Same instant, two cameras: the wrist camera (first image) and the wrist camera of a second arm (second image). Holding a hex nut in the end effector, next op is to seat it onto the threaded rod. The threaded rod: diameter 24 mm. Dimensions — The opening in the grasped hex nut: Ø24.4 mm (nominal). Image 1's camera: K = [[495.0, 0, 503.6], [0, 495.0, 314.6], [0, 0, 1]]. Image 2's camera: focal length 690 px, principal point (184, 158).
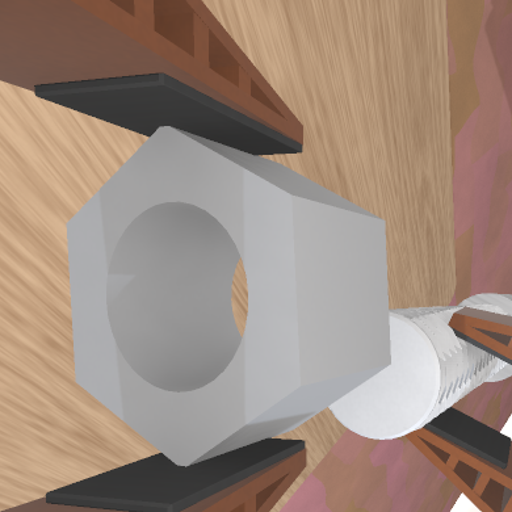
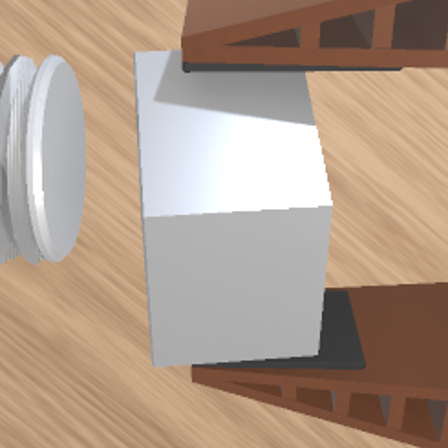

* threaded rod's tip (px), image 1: (377, 375)
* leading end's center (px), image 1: (288, 297)
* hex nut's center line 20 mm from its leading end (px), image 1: (175, 297)
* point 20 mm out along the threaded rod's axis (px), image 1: (312, 398)
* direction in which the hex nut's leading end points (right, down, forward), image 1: [0.31, -0.03, 0.95]
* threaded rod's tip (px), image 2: (66, 158)
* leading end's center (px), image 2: (143, 204)
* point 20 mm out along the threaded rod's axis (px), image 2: (245, 158)
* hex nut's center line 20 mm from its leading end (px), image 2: (287, 195)
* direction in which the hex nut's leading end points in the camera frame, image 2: [-1.00, 0.06, -0.05]
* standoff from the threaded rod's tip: 6.5 mm
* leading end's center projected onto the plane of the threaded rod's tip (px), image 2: (96, 204)
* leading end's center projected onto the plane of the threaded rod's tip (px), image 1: (310, 297)

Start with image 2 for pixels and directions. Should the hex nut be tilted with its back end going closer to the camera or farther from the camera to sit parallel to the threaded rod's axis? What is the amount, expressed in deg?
closer, 6°

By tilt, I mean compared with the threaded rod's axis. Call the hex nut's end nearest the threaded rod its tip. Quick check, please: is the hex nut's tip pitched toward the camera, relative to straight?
Yes

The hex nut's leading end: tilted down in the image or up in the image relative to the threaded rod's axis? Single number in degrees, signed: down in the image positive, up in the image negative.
4

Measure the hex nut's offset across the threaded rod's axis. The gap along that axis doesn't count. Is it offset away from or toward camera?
Away
